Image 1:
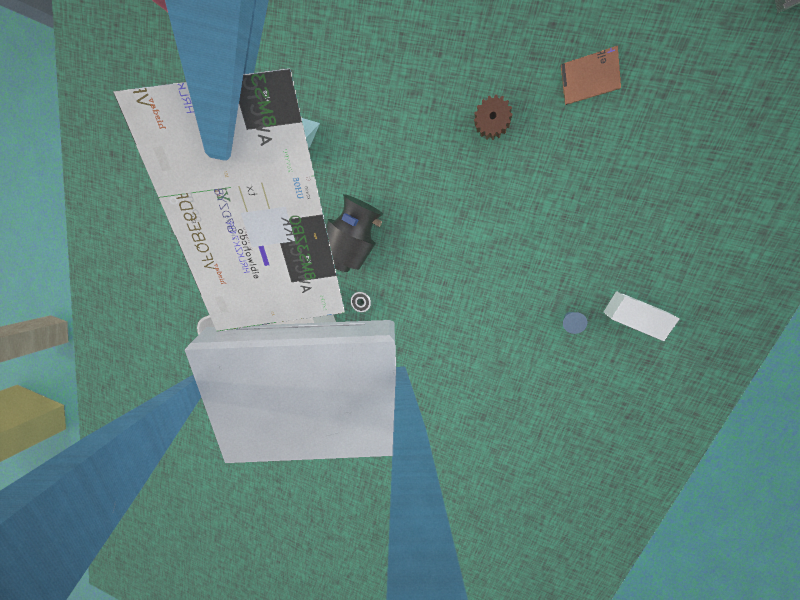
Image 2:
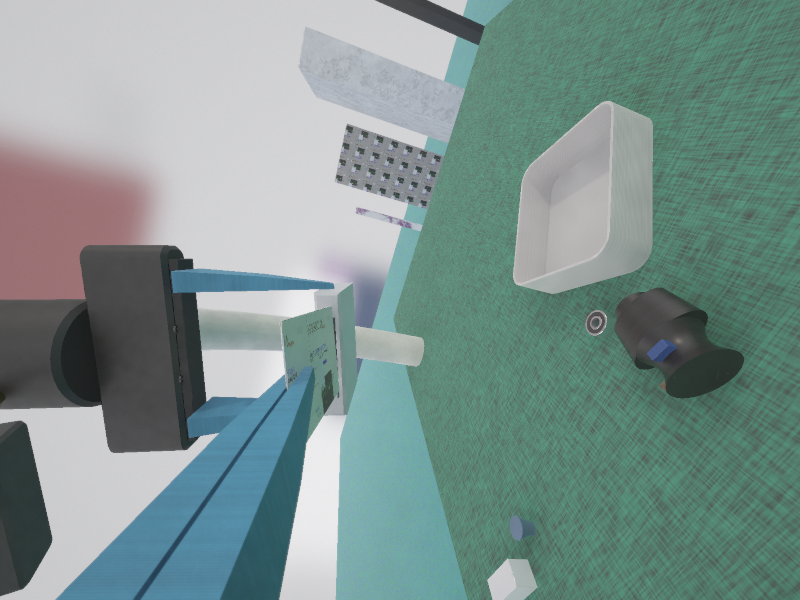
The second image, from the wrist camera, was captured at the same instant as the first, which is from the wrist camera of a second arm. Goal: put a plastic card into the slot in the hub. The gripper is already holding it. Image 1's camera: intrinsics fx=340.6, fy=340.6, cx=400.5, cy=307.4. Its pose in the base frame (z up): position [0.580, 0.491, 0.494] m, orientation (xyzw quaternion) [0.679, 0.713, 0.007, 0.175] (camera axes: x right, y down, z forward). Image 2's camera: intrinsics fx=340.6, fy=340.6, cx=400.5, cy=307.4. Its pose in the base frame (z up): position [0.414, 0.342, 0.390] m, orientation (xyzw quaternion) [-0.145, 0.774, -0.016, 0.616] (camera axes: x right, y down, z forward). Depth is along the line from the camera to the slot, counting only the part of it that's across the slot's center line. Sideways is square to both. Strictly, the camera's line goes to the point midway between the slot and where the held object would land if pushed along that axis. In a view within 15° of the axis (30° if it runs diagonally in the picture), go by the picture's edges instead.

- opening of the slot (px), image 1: x=300, y=326
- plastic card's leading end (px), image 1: x=281, y=321
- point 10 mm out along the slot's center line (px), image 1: x=296, y=305
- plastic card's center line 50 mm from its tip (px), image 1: x=241, y=200
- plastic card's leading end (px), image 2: x=334, y=348
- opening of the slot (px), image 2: x=336, y=358
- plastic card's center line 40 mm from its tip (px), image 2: x=318, y=363
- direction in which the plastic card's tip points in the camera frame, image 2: [0.02, -0.07, 1.00]
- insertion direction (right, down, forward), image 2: [-0.02, -0.16, 0.99]
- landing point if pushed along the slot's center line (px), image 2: x=335, y=347
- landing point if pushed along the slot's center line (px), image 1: x=282, y=327
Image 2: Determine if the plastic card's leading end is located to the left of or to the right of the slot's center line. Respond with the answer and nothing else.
left
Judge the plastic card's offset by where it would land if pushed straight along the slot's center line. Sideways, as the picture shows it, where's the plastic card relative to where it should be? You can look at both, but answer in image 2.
Too far left
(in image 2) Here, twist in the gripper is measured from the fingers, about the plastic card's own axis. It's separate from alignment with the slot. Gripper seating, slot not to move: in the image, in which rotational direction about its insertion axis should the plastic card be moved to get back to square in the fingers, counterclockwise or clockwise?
Clockwise
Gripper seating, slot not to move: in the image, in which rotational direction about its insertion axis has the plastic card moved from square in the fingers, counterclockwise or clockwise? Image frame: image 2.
Counterclockwise
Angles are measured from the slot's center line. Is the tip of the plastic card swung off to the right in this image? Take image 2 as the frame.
Yes.
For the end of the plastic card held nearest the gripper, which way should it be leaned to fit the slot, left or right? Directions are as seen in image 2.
right
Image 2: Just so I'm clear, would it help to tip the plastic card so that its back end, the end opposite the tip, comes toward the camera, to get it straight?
No
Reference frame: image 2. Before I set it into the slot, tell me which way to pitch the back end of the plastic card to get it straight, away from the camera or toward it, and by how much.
Away from the camera by 4°
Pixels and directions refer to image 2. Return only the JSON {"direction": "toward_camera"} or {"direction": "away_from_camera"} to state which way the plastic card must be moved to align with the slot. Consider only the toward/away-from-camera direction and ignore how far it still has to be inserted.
{"direction": "away_from_camera"}
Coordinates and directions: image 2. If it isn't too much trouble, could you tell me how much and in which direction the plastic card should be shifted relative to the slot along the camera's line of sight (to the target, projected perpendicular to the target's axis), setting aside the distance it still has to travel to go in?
6.6 mm away from the camera
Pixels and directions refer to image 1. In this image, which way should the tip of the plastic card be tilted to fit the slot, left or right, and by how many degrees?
Left, 6 degrees
